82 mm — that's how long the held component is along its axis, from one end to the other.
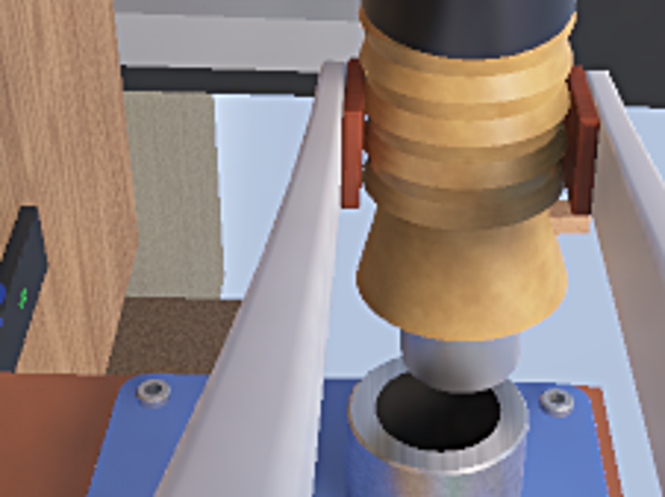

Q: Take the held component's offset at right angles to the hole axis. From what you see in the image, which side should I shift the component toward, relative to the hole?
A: The left

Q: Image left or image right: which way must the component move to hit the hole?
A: Image left

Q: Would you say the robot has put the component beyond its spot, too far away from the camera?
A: Yes

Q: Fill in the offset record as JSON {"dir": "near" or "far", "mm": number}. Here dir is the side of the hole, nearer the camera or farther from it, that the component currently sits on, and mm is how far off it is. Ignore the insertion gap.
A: {"dir": "far", "mm": 6}

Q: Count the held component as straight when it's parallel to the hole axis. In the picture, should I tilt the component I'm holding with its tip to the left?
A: Yes
